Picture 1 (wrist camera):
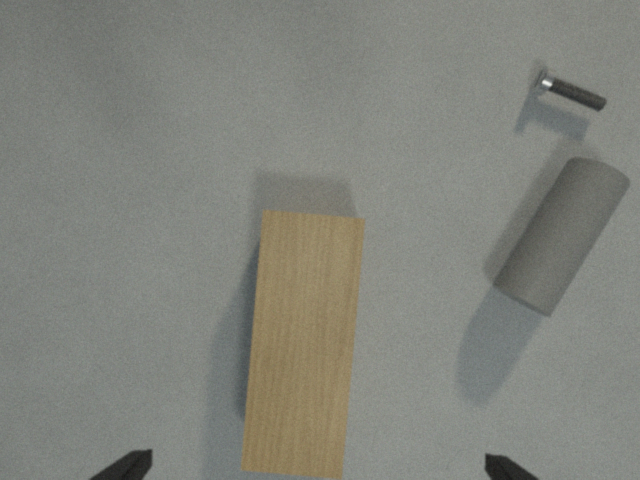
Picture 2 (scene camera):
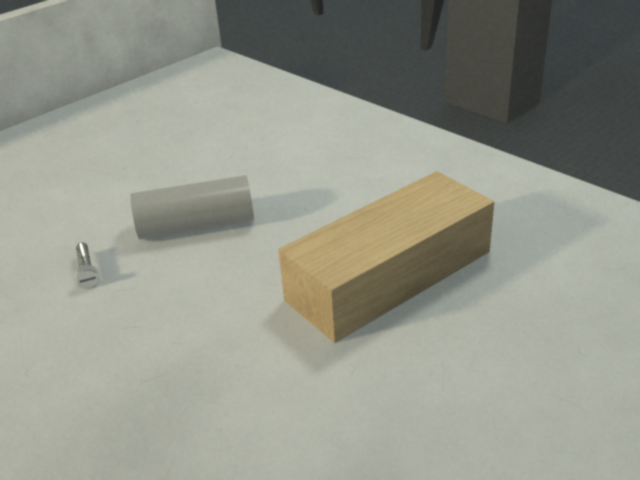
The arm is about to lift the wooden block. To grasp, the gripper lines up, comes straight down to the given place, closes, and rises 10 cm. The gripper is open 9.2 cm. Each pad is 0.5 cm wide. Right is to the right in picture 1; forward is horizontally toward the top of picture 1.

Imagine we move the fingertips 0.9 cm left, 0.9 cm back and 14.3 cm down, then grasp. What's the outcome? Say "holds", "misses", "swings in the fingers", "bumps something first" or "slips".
misses

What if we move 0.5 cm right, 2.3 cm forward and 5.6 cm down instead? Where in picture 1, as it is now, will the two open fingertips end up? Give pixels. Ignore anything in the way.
(218, 328) and (445, 331)

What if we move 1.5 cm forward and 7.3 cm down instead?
(215, 340) and (423, 343)
